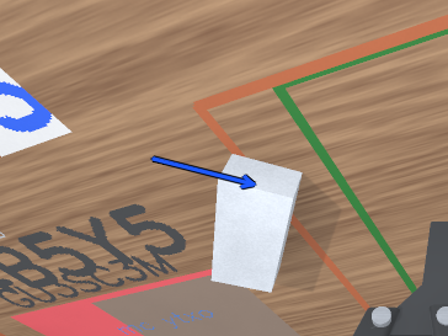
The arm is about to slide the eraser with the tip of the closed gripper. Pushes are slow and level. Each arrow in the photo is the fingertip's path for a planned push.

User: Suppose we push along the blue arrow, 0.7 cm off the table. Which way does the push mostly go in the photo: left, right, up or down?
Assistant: right

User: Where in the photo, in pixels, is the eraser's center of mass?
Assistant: [253, 230]

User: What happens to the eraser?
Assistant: It slides, and turns clockwise by about 35° (seen from above).
